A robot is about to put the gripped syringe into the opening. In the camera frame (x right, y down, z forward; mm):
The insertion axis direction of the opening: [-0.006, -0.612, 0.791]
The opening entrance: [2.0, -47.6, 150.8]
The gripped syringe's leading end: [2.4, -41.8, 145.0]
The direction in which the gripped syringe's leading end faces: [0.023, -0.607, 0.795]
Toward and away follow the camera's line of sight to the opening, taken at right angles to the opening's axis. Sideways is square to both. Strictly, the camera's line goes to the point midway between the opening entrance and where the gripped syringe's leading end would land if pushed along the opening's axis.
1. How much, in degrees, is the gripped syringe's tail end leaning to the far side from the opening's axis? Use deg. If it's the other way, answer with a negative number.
0
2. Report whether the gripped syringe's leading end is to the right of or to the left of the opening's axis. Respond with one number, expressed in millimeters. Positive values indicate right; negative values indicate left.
+0.2
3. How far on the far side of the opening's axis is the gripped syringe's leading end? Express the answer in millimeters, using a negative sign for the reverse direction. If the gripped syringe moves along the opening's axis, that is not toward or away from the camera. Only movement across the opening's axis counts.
+1.0
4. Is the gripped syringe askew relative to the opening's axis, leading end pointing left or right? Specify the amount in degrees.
2 deg right
